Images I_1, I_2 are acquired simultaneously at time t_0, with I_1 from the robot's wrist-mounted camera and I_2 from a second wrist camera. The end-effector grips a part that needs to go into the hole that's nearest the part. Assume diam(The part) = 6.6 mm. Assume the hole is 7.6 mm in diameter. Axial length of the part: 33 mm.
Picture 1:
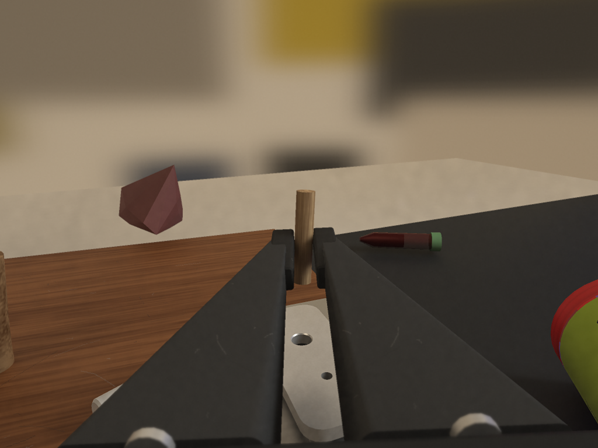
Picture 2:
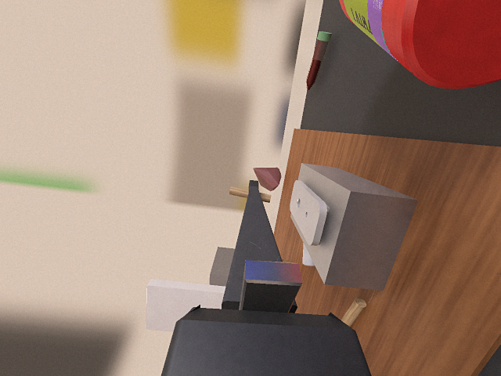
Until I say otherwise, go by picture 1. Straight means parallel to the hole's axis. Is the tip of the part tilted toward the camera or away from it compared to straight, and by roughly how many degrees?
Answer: Toward the camera, 4°
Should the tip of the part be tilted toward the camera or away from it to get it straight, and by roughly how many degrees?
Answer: Away from the camera, 4°
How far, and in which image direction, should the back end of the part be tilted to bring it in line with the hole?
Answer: 3° to the left
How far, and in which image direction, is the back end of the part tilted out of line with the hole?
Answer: 3° to the right
